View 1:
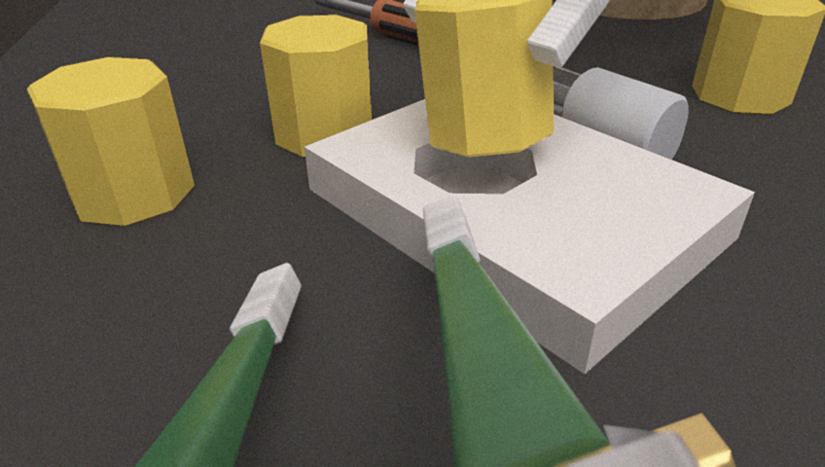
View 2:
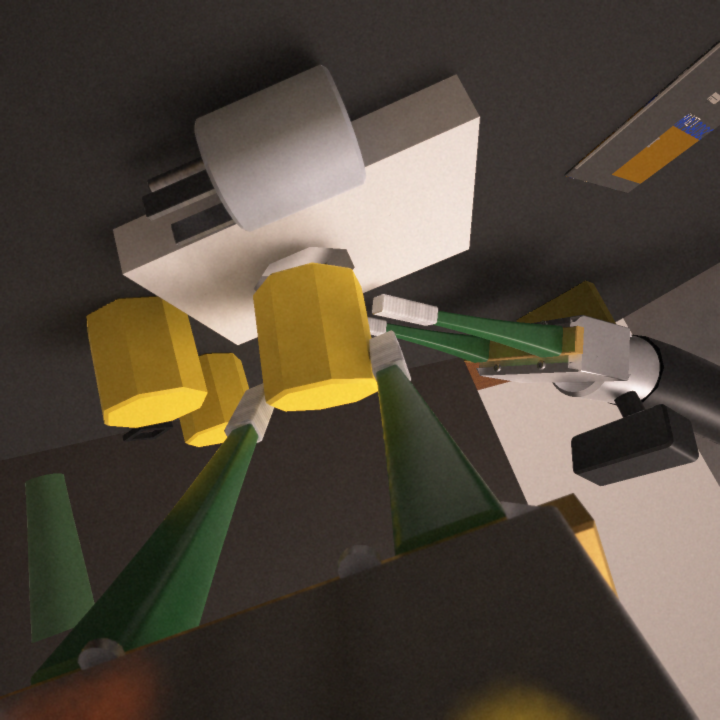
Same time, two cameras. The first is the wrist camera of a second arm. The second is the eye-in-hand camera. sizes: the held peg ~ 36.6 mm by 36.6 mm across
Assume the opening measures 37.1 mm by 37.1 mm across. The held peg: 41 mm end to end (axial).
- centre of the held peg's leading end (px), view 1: [489, 133]
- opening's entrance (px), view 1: [474, 161]
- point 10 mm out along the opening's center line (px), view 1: [475, 132]
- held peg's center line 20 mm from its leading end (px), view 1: [485, 69]
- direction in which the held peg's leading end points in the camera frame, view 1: [0.12, 0.87, 0.48]
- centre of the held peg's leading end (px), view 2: [308, 288]
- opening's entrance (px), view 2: [305, 277]
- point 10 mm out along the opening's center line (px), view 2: [313, 300]
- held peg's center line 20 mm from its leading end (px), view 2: [316, 339]
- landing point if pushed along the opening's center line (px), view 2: [301, 270]
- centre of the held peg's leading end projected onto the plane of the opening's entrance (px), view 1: [488, 155]
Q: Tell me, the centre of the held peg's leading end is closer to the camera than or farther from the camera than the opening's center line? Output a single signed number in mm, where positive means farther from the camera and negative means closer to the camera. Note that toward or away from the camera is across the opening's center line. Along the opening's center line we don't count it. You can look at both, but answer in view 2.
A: -6.1
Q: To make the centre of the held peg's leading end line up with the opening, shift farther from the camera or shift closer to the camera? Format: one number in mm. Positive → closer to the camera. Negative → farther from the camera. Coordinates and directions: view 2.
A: -6.1
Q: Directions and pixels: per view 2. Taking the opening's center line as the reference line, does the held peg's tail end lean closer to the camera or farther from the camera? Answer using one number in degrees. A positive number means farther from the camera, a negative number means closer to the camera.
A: 1.1
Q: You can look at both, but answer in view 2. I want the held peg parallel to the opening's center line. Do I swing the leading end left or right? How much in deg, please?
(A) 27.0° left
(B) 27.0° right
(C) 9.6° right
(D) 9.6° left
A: D
